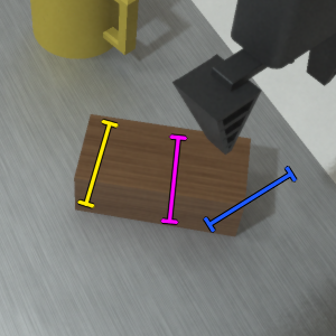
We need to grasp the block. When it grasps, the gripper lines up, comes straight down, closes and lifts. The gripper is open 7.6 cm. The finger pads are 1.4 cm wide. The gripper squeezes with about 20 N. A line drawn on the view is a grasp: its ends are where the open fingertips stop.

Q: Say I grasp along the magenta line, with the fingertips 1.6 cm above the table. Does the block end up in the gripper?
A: Yes
